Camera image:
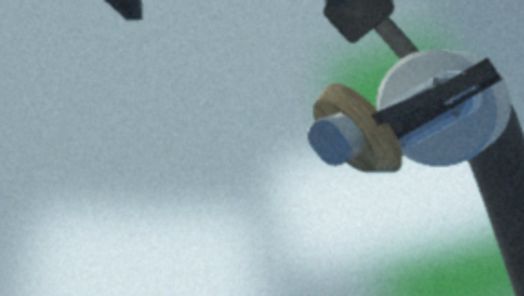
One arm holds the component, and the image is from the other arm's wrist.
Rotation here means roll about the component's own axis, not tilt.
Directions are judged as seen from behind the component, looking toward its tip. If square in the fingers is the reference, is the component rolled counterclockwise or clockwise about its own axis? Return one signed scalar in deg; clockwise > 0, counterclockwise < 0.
+9

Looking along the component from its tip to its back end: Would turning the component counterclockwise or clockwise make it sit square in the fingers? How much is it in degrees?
clockwise, 9°

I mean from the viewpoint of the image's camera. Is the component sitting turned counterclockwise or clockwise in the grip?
counterclockwise
